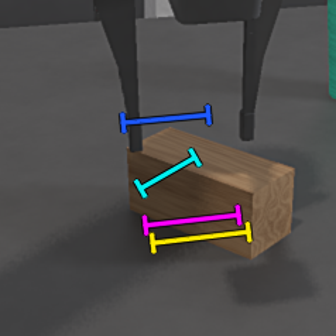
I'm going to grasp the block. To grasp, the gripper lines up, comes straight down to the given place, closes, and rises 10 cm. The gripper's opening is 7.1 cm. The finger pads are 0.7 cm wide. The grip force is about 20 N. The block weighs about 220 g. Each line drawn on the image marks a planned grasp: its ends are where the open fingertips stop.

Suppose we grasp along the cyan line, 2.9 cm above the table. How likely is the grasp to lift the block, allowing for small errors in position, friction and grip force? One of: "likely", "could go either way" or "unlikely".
likely
